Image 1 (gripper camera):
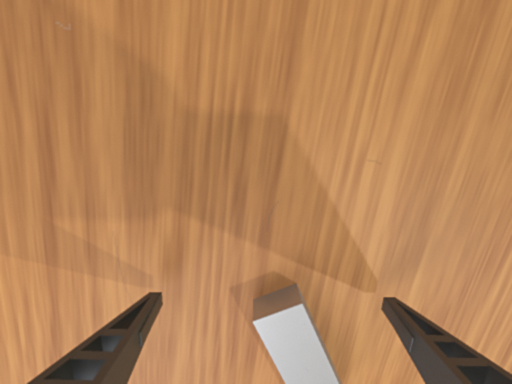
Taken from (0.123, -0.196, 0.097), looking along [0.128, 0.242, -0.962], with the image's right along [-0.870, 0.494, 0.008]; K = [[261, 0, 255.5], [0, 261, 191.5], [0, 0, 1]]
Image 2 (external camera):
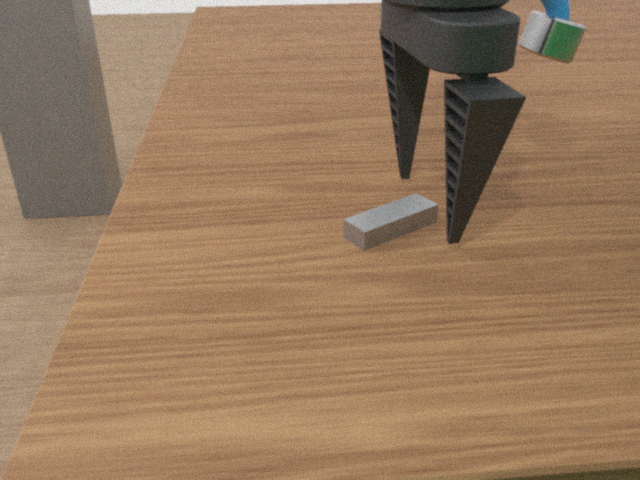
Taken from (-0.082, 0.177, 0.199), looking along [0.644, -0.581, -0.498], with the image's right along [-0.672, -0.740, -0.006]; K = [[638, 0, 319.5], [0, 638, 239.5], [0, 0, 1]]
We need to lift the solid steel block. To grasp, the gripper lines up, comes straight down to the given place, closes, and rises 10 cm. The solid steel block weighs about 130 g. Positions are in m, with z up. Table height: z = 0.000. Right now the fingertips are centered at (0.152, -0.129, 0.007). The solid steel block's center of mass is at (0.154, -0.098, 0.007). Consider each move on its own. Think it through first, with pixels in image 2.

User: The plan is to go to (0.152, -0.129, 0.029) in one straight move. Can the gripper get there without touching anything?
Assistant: Path of the gripper's tip: (426, 206) to (428, 176)
Height above the table: 0.007 m to 0.029 m
Nothing is in the way.
Answer: Yes.

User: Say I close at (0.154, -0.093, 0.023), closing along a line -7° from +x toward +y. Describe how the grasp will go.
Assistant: Open fingertips: (343, 176) and (438, 228)
Their height above the table: 0.023 m
Way in: clear.
Between the pads: nothing. They close 0.010 m short of it.
Answer: The fingers miss it, and close on air.

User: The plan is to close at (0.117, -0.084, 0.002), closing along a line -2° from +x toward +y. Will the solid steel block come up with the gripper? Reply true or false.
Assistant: Open fingertips: (369, 228) and (485, 288)
Their height above the table: 0.002 m
Way in: a finger hits the solid steel block at (372, 212).
Answer: false

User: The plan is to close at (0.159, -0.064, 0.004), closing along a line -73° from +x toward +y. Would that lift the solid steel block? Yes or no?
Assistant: Open fingertips: (309, 274) and (380, 211)
Their height above the table: 0.004 m
Way in: clear.
The fingers overlap it by 0.010 m from their tips.
They only catch its edge, so the first finger pushes it aside.
Answer: No

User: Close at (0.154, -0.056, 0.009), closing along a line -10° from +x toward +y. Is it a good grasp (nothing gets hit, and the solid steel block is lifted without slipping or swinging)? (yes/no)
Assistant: Open fingertips: (305, 209) and (391, 272)
Their height above the table: 0.009 m
Way in: clear.
Between the pads: nothing. They close 0.006 m to the side of it.
Answer: no
